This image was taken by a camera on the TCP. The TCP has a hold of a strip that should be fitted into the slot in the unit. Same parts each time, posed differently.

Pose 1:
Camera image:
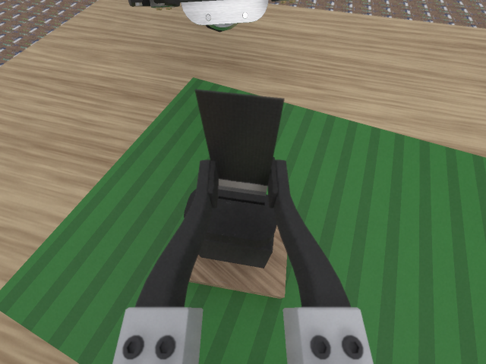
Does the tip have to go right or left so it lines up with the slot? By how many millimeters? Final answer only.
0.0 mm
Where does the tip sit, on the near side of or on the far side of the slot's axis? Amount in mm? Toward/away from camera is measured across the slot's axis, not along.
0.1 mm to the far side
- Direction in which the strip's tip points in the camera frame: [0.00, 0.51, 0.86]
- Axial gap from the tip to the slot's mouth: 10.3 mm

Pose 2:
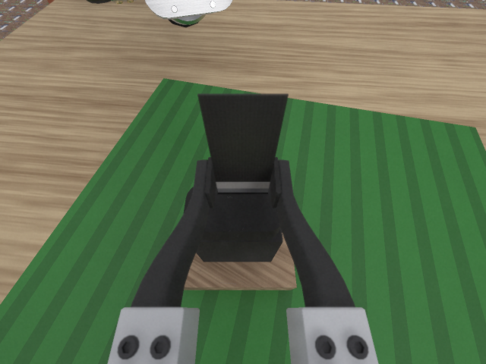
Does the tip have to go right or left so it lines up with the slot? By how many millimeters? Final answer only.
0.0 mm
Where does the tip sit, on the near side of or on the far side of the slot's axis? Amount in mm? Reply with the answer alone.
0.0 mm
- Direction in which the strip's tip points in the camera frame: [0.00, 0.51, 0.86]
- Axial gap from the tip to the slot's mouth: 1.4 mm
